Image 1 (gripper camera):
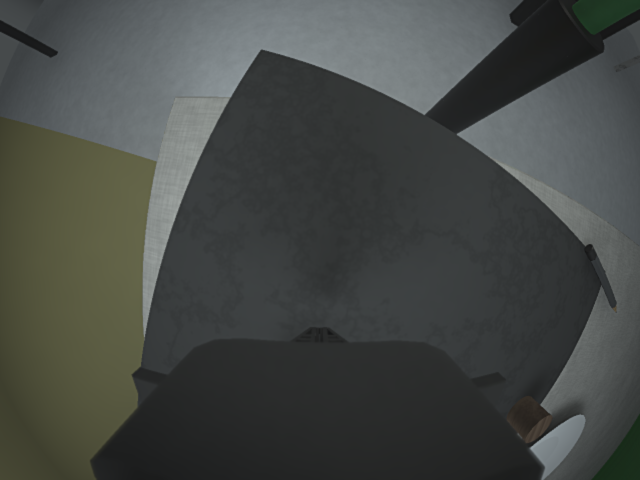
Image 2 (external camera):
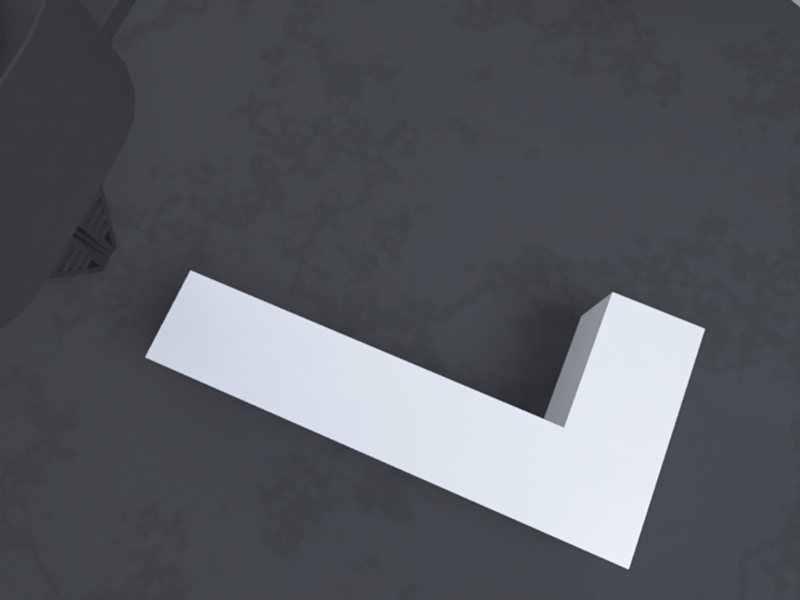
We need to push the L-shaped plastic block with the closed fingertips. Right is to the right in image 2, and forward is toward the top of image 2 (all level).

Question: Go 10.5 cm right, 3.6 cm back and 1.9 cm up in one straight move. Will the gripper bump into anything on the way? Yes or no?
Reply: Yes
